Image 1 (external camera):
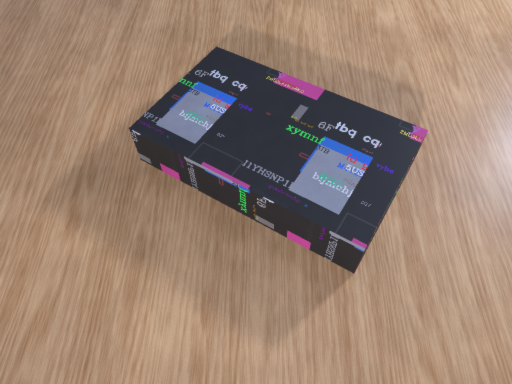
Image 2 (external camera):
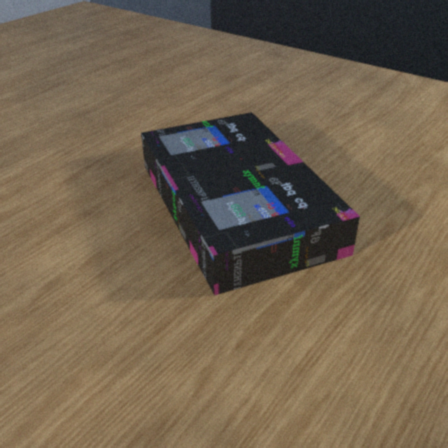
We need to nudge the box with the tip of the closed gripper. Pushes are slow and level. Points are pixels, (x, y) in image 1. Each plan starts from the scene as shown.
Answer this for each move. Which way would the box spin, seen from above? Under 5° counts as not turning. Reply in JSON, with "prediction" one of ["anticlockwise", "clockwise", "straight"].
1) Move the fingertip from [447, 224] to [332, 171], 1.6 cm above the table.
{"prediction": "straight"}
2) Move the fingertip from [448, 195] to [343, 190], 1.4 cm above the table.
{"prediction": "clockwise"}
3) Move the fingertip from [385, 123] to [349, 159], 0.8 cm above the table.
{"prediction": "clockwise"}
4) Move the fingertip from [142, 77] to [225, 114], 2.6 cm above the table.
{"prediction": "straight"}
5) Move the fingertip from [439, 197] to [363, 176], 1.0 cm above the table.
{"prediction": "straight"}
